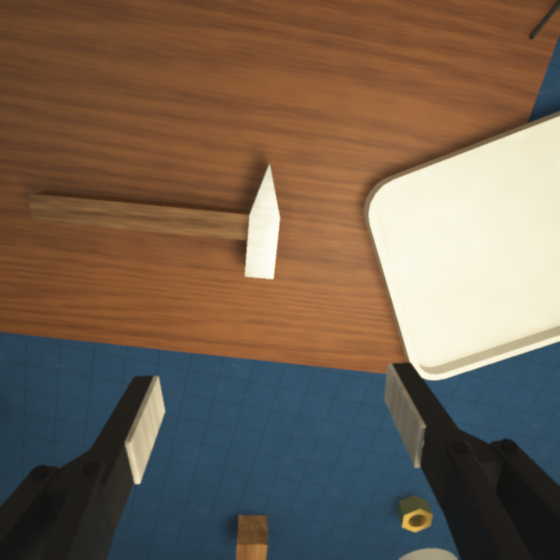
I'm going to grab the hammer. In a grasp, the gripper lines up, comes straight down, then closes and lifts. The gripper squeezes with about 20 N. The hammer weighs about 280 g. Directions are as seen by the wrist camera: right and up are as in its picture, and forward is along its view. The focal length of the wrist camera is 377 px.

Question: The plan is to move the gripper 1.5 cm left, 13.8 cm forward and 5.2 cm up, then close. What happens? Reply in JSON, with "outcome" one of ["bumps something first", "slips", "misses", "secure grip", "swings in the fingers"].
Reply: {"outcome": "secure grip"}
